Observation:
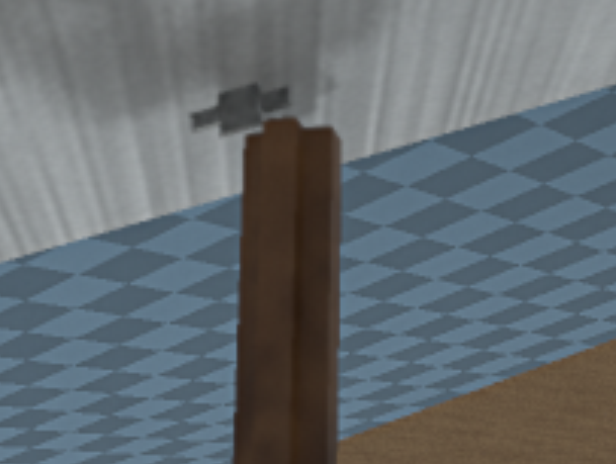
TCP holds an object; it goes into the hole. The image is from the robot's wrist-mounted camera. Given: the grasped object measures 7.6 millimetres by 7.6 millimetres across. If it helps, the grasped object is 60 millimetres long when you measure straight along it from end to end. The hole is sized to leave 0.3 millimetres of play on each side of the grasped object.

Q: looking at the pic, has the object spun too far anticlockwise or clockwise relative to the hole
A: anticlockwise
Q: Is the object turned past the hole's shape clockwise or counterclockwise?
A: counterclockwise
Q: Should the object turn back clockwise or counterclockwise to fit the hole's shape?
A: clockwise
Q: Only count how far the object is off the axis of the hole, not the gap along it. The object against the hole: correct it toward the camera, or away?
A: toward the camera
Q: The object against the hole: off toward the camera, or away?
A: away
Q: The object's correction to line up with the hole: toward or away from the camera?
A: Toward
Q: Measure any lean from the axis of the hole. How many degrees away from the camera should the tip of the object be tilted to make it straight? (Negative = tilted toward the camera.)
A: -2.8°
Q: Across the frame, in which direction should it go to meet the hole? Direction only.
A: left
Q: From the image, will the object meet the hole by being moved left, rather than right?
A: Yes
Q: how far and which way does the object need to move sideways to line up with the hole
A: 3 mm left
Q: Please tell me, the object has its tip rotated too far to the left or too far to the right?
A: Too far to the right.
